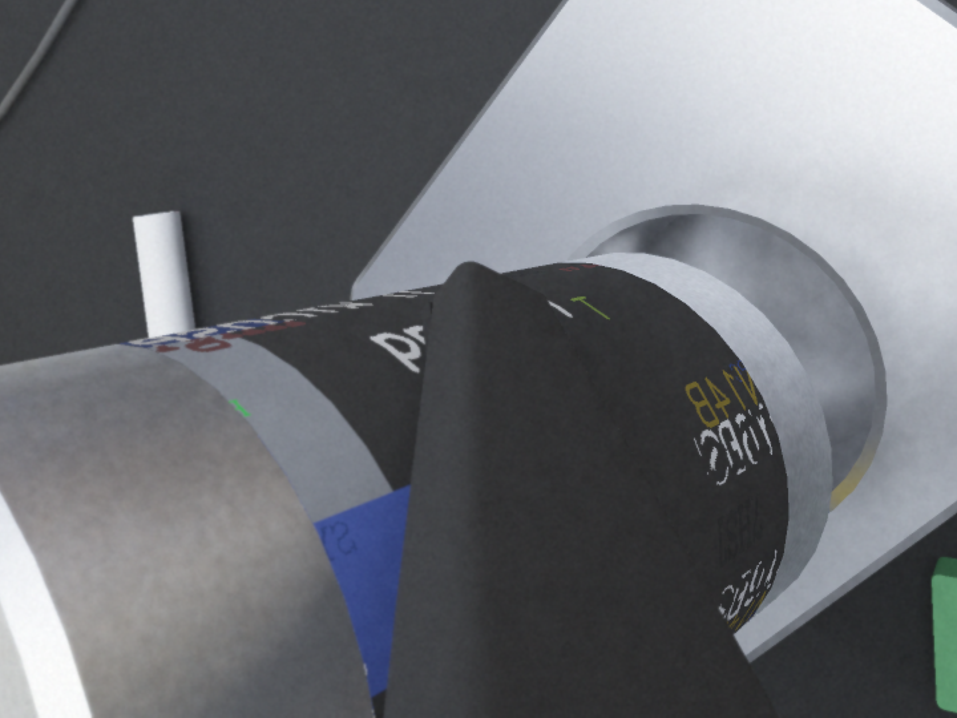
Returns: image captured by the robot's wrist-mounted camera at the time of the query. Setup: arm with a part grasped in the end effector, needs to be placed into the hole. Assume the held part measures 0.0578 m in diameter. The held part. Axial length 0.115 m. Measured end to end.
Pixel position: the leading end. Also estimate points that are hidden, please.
x=643, y=433
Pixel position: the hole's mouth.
x=693, y=374
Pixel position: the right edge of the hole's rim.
x=872, y=405
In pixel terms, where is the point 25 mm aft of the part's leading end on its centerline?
x=555, y=473
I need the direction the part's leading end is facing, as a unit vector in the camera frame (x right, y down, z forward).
[0.71, -0.07, 0.70]
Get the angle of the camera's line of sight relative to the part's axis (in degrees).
32
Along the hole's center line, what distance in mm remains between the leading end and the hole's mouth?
31.8 mm
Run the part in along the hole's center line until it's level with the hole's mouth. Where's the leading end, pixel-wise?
x=704, y=384
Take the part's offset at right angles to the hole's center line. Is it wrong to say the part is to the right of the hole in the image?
No
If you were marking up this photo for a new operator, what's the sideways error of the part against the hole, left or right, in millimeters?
Right, 2.1 mm
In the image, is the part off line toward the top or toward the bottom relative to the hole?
Toward the bottom
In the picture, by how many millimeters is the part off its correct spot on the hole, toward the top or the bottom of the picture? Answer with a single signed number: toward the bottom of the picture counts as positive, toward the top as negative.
+1.5 mm
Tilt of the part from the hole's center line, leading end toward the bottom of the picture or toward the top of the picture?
down
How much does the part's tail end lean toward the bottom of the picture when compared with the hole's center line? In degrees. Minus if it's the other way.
-2
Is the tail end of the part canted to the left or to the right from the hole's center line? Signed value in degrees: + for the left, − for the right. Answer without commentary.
9
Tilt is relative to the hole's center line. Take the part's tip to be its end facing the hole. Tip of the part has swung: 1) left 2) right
2
